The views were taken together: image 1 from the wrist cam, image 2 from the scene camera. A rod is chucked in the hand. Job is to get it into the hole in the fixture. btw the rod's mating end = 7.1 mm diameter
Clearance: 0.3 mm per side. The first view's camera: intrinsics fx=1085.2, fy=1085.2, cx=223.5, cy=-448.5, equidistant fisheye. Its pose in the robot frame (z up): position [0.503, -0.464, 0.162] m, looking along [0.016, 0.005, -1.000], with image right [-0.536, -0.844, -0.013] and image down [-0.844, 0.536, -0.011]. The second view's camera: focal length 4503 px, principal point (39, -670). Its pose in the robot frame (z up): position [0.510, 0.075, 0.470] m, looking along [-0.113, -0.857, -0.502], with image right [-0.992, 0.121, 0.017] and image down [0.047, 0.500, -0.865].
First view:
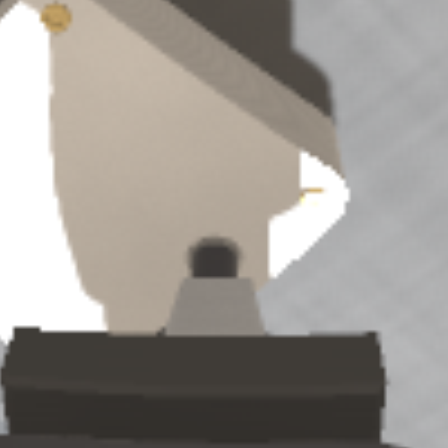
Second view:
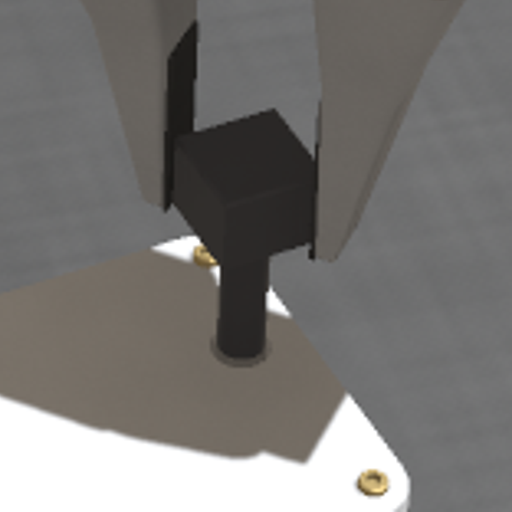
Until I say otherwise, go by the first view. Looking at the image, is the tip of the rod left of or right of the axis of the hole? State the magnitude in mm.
0.0 mm
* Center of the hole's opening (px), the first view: (214, 258)
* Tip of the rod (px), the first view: (214, 260)
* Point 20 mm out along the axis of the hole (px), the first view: (211, 337)
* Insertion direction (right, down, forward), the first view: [0.01, 0.01, 1.00]
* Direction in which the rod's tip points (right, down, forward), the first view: [0.01, 0.01, 1.00]
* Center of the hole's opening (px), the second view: (240, 346)
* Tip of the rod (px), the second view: (240, 342)
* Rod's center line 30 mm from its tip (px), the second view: (249, 182)
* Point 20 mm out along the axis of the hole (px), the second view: (246, 240)
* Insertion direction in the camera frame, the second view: [-0.02, 0.86, 0.50]
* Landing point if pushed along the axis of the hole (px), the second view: (240, 346)
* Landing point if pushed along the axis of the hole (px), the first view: (214, 258)
